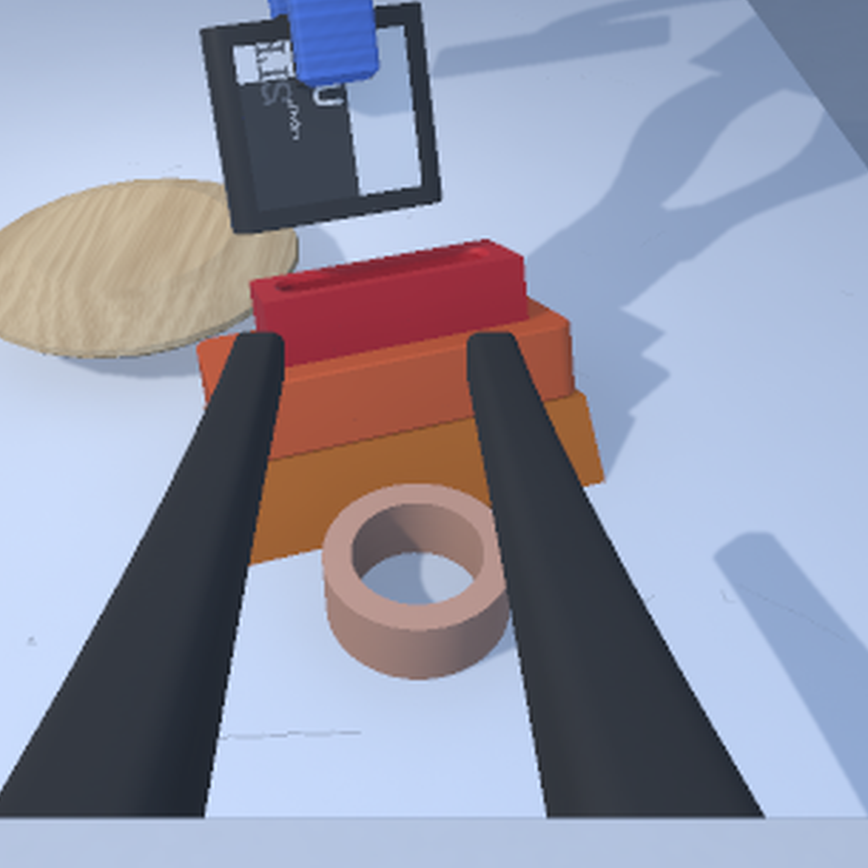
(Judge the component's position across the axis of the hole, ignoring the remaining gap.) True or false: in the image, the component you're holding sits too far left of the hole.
True

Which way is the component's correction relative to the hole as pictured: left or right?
Right
